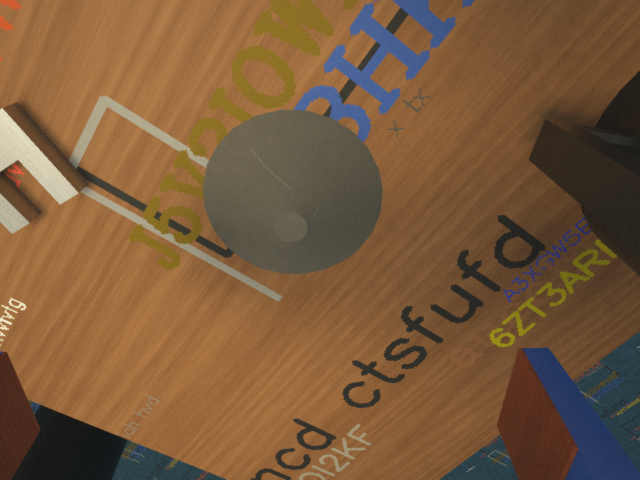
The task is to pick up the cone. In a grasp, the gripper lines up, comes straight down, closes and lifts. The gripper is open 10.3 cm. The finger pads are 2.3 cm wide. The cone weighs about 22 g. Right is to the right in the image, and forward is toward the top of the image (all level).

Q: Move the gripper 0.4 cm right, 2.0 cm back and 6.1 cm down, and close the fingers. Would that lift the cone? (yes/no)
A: no

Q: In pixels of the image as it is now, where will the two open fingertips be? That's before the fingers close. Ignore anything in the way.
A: (148, 297) and (442, 295)
